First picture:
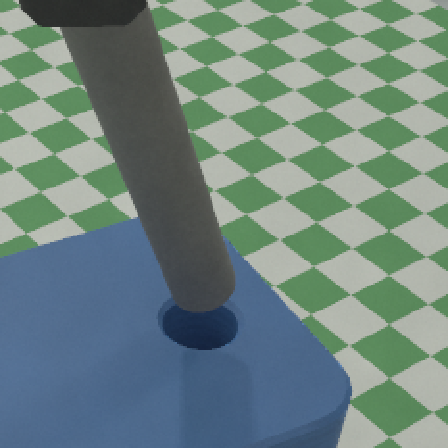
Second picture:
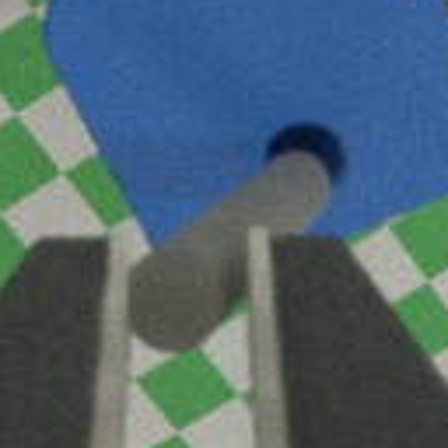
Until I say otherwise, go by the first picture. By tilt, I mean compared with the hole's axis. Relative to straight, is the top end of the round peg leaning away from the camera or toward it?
It leans 17 degrees toward the camera.

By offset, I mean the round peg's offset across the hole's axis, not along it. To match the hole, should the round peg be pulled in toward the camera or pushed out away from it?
Pushed out

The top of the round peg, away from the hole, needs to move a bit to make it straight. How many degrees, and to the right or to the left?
16° to the right

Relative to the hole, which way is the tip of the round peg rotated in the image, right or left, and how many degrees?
Right, 16 degrees

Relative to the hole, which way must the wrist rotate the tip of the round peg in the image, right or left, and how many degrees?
Left, 16 degrees
